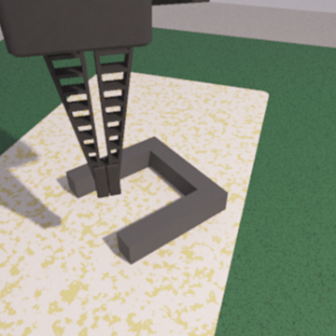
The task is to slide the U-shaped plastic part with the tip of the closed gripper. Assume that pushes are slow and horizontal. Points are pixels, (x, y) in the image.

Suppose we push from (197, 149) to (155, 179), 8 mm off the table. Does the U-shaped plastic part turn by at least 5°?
Yes.
